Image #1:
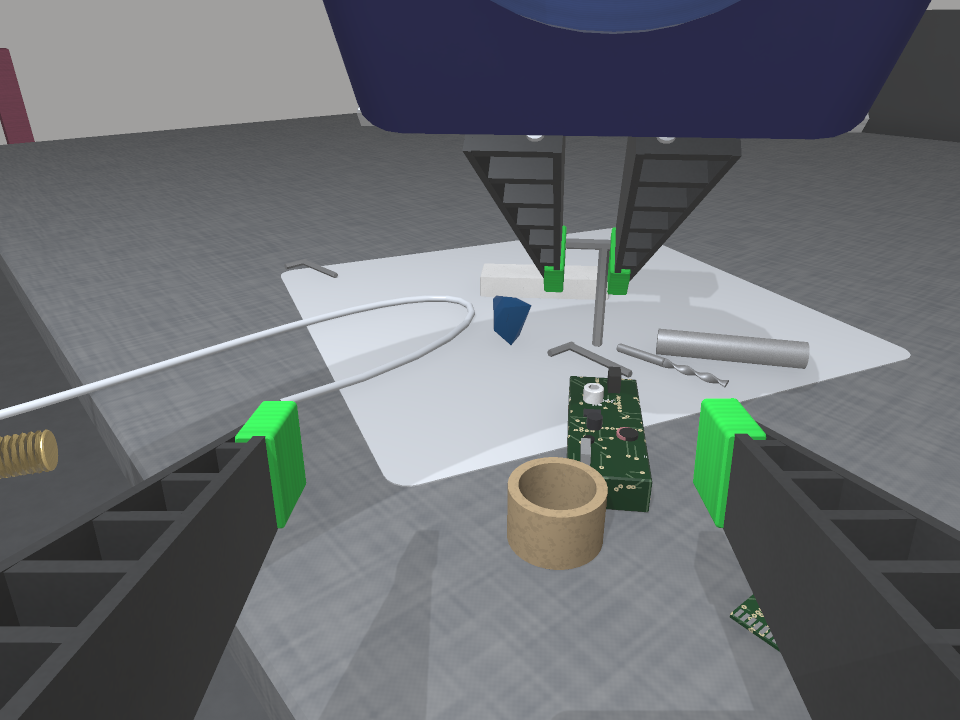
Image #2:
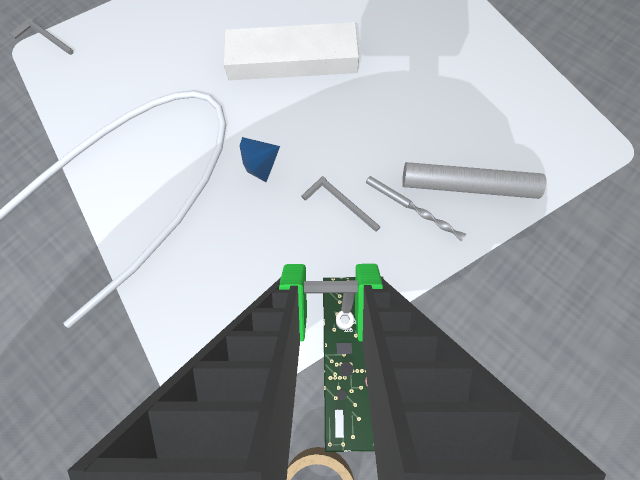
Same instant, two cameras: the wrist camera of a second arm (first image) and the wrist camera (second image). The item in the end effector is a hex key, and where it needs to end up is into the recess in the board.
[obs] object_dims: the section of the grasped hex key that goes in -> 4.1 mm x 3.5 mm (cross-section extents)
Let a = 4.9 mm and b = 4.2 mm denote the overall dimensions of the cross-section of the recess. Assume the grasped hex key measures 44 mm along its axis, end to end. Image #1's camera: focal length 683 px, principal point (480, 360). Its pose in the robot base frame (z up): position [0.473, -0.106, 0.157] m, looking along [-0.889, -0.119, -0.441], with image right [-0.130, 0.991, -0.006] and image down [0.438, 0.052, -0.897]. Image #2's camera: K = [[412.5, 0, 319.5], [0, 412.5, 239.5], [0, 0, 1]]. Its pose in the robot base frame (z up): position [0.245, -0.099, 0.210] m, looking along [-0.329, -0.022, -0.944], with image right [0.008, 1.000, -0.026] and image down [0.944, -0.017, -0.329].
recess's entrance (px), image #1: (593, 387)
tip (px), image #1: (597, 345)
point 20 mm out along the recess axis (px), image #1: (597, 343)
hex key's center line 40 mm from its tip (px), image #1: (604, 250)
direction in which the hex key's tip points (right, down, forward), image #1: [0.01, 0.90, 0.44]
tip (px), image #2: (346, 309)
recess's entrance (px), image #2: (345, 319)
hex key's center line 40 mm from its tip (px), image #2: (350, 288)
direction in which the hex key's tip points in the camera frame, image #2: [0.03, 0.33, 0.94]
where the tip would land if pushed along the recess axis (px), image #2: (344, 316)
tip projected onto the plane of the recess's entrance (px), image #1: (593, 385)
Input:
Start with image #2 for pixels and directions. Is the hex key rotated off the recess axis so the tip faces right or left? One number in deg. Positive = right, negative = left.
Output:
0.0
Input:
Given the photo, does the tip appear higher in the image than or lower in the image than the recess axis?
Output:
higher
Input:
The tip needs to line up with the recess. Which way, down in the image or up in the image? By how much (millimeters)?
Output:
down, 1.2 mm
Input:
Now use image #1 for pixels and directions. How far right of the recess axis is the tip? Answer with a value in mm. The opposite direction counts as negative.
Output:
-0.1
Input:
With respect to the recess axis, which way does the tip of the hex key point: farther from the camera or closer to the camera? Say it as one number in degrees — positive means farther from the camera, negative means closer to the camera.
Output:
0.0
